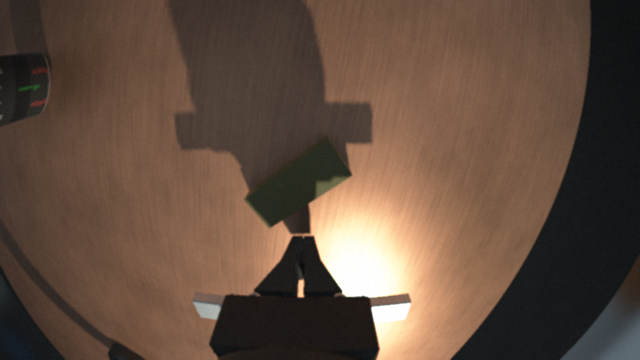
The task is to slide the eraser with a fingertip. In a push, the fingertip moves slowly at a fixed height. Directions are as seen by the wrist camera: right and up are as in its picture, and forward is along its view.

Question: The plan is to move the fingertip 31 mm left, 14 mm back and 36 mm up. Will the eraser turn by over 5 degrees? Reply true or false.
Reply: true
